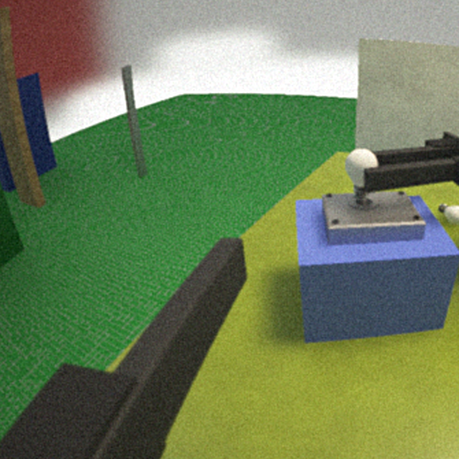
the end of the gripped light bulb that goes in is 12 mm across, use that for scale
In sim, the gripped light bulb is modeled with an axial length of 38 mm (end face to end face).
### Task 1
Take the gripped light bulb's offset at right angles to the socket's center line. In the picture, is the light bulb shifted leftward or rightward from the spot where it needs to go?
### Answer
It's shifted leftward.

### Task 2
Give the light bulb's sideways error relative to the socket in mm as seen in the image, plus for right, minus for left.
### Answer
-2.3 mm
